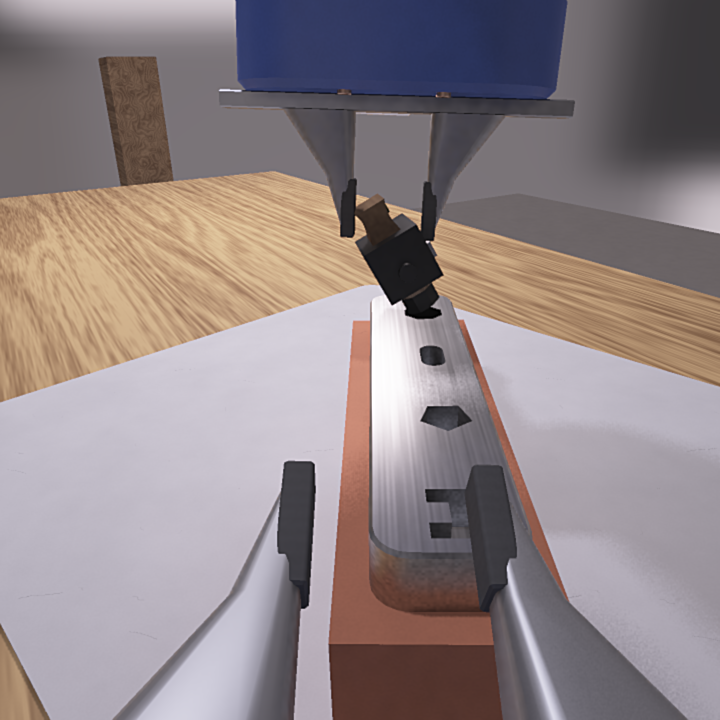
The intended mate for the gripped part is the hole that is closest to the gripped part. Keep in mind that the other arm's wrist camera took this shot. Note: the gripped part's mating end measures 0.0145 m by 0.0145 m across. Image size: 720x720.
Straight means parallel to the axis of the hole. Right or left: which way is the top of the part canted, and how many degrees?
Left, 29 degrees
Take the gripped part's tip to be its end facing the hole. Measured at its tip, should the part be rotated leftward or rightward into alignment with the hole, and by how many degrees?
Leftward, 29°
